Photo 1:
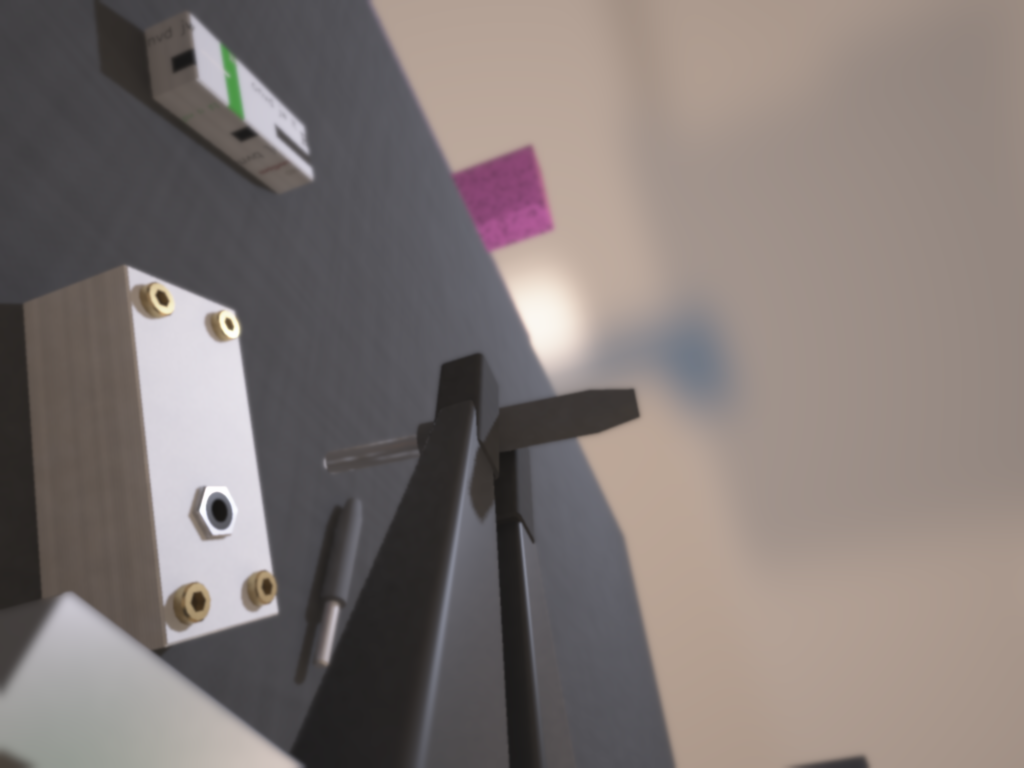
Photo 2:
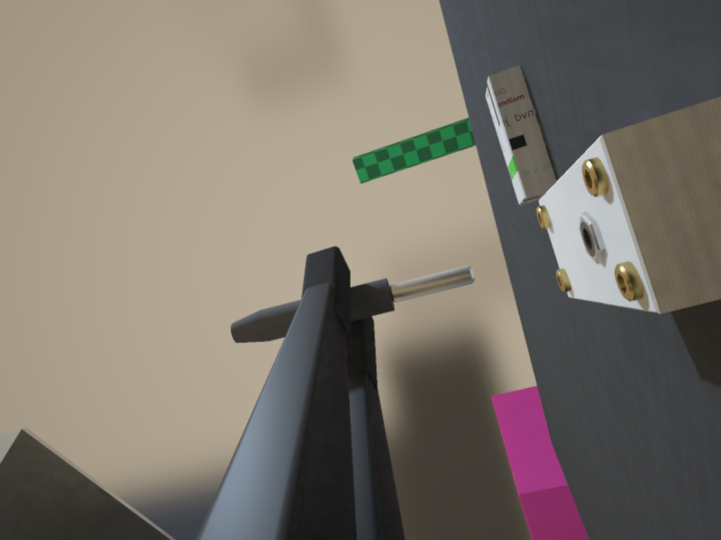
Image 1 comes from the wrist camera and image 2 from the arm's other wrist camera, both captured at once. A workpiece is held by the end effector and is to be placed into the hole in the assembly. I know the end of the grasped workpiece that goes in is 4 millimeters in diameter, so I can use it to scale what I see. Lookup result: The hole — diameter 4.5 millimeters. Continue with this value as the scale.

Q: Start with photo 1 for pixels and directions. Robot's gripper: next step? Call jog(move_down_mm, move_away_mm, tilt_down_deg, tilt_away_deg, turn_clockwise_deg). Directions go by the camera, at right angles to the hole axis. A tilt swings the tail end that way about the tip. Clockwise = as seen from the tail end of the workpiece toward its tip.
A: jog(2.8, 0.0, -5, -1, 0)
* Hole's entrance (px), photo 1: (219, 510)
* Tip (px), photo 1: (328, 463)
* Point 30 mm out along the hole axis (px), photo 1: (367, 468)
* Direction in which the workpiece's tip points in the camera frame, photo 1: [-0.96, 0.20, 0.18]
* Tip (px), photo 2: (472, 273)
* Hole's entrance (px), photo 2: (587, 239)
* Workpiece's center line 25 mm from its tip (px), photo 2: (359, 302)
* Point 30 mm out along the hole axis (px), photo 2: (439, 280)
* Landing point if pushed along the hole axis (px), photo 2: (585, 242)
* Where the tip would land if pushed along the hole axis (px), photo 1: (215, 495)
